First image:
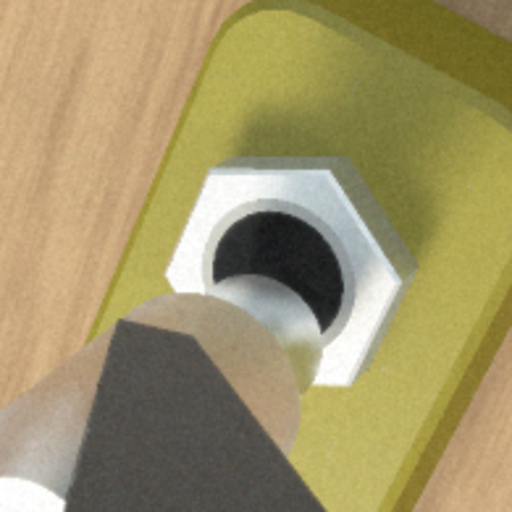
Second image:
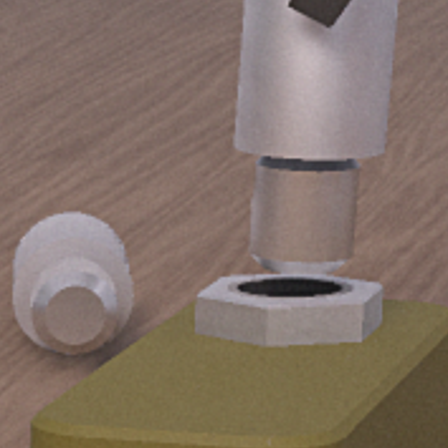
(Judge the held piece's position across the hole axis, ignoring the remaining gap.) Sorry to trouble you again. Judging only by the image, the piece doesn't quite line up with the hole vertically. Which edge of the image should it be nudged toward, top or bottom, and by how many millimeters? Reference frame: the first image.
Top, 4.0 mm

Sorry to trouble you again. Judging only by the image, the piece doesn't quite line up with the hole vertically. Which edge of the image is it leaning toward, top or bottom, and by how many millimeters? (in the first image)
Bottom, 4.0 mm

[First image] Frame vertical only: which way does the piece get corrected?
Toward the top
